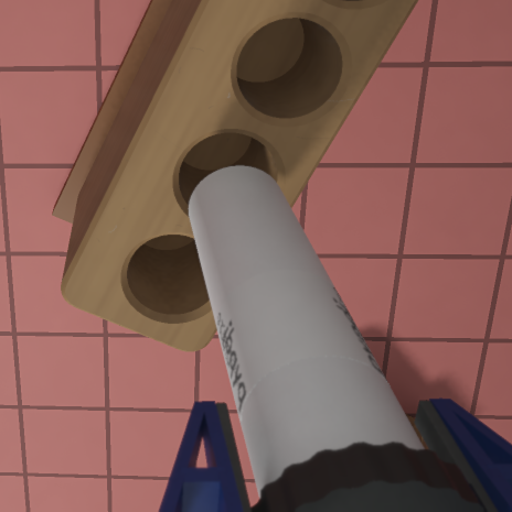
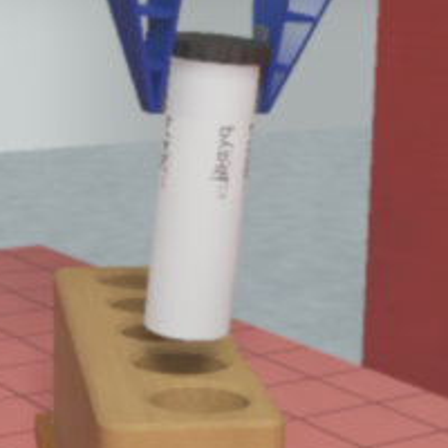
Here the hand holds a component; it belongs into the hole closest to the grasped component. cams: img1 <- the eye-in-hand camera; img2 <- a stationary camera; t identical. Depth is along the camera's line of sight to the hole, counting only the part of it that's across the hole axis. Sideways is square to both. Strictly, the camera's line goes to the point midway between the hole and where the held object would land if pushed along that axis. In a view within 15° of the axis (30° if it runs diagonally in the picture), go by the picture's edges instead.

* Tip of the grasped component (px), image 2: (186, 329)
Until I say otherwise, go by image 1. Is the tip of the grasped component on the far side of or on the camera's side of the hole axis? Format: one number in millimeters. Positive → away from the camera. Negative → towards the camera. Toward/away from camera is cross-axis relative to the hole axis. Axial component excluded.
+3
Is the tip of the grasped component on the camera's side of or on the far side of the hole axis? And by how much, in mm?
3 mm to the far side
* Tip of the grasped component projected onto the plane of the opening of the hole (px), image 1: (229, 189)
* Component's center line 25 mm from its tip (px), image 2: (194, 253)
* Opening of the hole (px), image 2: (180, 359)
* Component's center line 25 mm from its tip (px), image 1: (256, 260)
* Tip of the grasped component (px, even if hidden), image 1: (235, 205)
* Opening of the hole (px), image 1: (228, 181)
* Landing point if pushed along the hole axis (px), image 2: (185, 361)
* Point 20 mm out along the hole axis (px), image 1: (240, 213)
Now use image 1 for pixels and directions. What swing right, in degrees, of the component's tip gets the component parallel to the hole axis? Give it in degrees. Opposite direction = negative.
+1
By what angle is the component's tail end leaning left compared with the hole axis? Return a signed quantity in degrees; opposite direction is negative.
-1
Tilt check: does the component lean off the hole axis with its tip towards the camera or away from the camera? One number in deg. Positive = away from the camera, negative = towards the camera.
-5
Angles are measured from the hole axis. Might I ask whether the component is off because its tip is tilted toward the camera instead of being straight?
Yes
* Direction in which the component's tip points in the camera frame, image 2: [-0.10, 0.97, 0.23]
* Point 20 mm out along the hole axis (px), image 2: (181, 299)
